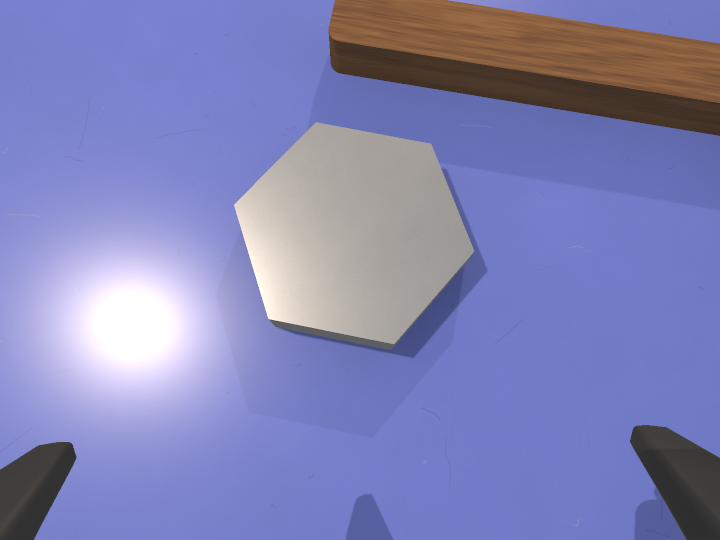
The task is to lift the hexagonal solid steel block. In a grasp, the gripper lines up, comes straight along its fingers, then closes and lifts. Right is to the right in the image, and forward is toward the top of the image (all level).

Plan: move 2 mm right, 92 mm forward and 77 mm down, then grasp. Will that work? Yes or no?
No

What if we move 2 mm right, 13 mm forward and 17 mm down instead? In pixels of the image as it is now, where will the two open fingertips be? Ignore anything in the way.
(133, 376) and (593, 364)

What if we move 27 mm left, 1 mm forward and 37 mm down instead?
(30, 438) and (431, 426)

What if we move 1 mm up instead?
(70, 451) and (635, 435)

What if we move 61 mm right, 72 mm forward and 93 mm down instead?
(401, 216) and (655, 210)

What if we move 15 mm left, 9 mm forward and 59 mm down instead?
(128, 401) and (467, 391)
